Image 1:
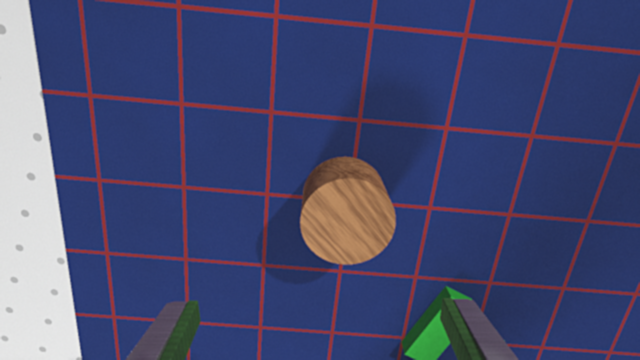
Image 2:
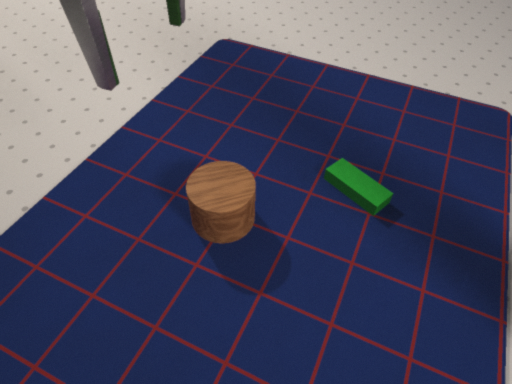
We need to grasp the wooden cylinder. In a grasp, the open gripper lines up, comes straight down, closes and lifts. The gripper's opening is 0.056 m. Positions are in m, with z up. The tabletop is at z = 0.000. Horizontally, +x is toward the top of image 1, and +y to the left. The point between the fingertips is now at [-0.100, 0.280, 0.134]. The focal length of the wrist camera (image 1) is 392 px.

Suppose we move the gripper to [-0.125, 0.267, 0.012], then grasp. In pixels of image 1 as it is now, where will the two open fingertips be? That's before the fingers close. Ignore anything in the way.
[290, 201] and [393, 200]

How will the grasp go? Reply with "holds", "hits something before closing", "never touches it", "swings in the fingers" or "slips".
holds

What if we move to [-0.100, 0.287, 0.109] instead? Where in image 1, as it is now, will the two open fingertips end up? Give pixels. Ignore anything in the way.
[198, 255] and [391, 253]
